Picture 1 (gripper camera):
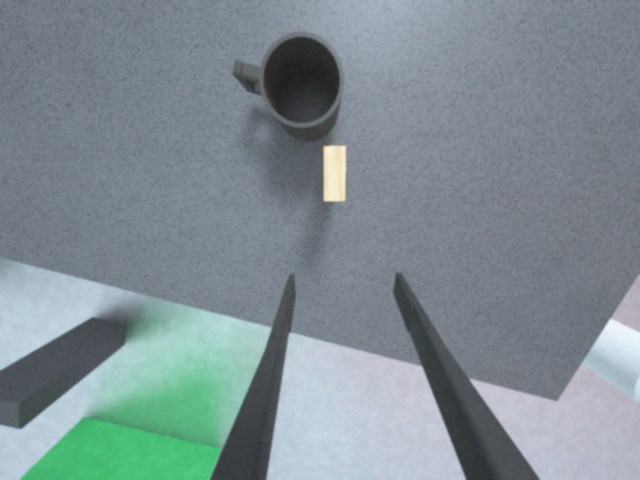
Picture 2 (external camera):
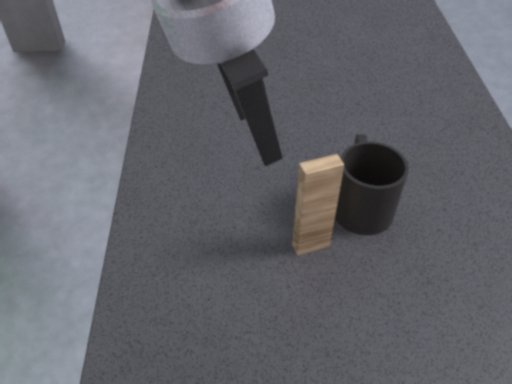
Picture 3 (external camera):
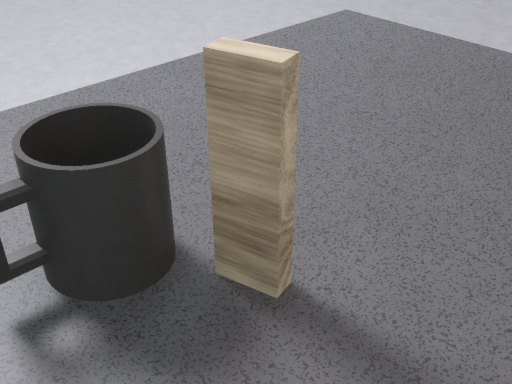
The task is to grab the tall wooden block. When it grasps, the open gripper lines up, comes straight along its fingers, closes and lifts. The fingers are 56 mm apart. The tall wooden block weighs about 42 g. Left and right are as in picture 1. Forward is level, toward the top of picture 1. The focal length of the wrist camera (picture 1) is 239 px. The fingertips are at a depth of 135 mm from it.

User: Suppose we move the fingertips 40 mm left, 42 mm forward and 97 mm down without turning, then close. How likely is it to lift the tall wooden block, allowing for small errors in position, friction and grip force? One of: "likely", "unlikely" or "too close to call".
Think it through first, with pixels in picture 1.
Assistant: Open fingertips: [264, 198] and [324, 196]
Their height above the table: 78 mm
Way in: a finger hits the tall wooden block at [325, 199].
Answer: unlikely

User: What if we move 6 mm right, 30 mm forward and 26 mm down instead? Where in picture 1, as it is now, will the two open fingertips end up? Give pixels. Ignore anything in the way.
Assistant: [307, 223] and [395, 221]

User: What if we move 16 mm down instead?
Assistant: [298, 273] and [387, 272]

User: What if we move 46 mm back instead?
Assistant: [297, 354] and [388, 353]

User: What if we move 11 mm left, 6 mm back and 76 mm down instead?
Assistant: [293, 254] and [357, 253]
